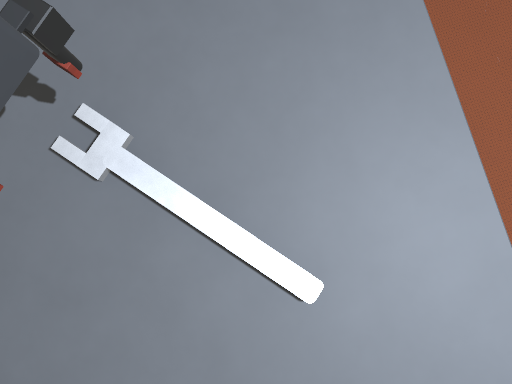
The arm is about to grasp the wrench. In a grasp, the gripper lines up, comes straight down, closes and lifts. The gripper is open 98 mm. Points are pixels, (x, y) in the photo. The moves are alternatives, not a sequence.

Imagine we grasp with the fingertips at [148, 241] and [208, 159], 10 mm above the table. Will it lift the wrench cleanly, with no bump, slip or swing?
Yes.

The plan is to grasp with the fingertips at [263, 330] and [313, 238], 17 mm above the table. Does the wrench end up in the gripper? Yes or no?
No

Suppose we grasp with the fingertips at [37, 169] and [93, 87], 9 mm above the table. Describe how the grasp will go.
It swings in the fingers, since they grip too far from its center of mass.

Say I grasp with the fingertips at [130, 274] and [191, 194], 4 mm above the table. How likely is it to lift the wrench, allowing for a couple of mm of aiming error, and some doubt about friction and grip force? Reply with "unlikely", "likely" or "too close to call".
too close to call

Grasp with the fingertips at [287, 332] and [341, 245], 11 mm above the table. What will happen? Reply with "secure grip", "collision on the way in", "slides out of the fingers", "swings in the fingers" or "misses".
swings in the fingers

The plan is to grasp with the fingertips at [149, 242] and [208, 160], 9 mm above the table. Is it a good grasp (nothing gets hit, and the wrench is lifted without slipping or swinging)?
Yes.

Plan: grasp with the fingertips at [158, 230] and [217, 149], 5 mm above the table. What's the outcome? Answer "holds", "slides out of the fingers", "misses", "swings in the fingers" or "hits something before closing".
holds

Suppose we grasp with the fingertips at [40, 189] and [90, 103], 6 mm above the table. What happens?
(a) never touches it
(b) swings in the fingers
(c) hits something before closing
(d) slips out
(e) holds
b
